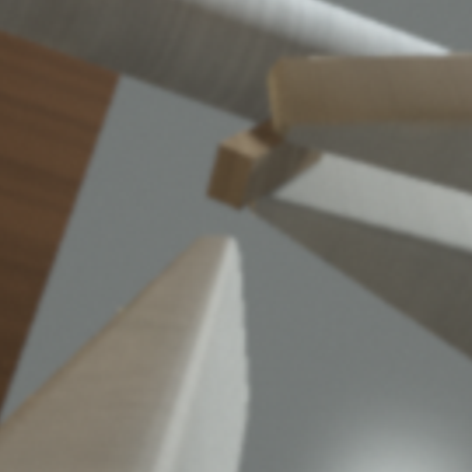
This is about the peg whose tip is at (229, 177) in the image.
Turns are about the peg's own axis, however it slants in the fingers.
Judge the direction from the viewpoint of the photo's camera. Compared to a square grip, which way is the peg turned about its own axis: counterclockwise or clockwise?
Counterclockwise
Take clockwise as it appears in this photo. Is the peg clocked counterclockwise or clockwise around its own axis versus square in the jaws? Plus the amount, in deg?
Counterclockwise, 11°
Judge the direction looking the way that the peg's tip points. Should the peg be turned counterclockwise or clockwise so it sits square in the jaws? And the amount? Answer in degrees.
Counterclockwise, 11°
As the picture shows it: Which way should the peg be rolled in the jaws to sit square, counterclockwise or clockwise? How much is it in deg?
Clockwise, 11°
